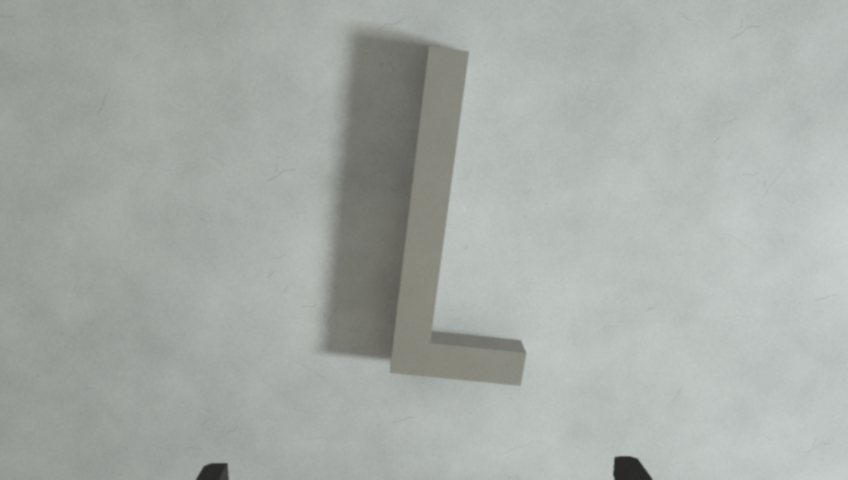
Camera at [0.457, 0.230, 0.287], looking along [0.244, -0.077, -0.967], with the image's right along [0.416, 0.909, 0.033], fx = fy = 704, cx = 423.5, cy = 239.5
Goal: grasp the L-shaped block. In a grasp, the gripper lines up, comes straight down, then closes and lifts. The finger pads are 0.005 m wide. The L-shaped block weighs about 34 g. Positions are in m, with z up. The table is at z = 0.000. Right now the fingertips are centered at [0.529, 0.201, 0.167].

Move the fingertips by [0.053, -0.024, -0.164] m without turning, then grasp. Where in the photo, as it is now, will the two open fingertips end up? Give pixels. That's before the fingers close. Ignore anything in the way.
[326, 374] and [495, 371]

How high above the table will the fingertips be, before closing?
0.003 m

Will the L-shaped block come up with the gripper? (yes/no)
no
